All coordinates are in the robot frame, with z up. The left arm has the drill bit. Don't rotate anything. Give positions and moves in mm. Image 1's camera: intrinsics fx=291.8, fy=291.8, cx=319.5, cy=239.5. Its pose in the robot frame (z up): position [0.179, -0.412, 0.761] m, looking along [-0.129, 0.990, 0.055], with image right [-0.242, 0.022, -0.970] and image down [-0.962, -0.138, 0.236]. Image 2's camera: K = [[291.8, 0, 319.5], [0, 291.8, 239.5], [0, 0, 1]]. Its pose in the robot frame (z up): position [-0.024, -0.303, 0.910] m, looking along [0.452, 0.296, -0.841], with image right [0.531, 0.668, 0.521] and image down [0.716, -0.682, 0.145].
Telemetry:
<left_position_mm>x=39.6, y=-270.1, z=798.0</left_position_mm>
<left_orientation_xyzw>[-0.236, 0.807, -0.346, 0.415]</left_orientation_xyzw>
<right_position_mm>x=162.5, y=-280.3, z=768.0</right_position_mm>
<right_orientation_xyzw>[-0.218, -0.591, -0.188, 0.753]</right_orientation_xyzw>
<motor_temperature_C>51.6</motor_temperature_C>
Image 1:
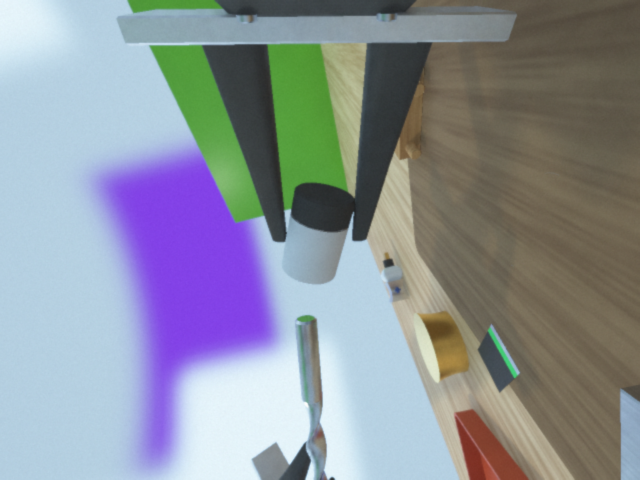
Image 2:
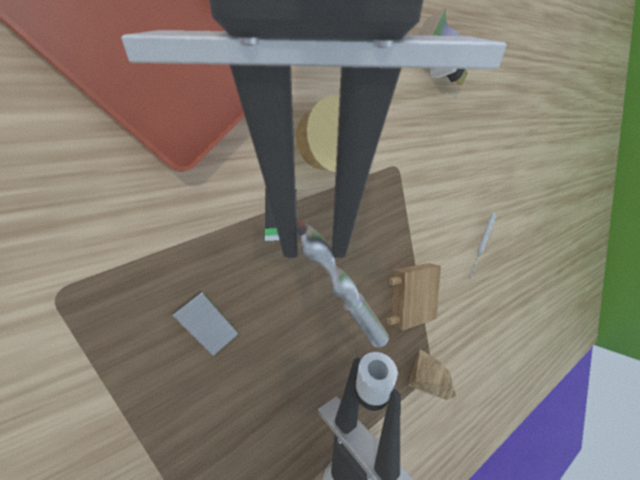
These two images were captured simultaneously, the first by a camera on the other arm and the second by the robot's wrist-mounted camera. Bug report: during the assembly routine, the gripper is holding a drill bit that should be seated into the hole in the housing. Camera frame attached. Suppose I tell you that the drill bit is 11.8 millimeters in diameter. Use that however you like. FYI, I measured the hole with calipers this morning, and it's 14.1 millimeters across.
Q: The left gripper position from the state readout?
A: x=39.6, y=-270.1, z=798.0
